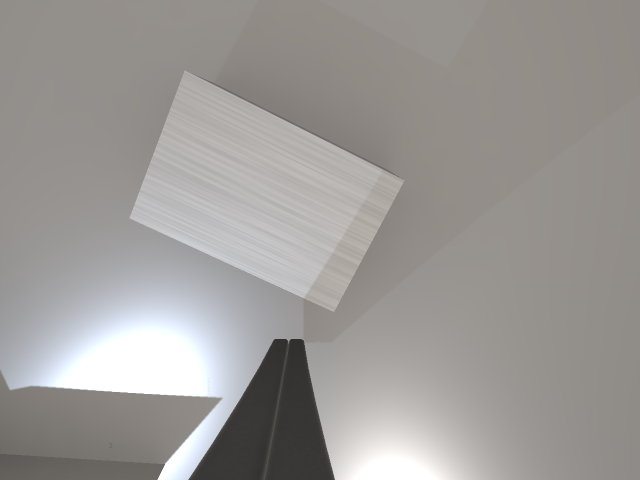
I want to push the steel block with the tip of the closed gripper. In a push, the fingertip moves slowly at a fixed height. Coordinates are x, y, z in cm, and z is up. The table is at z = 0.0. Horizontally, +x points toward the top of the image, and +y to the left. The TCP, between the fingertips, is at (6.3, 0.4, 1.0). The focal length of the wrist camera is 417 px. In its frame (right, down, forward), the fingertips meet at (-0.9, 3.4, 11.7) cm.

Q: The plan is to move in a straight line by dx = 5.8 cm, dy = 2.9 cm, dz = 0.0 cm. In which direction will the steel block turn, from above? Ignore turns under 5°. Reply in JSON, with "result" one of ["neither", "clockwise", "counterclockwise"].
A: {"result": "clockwise"}
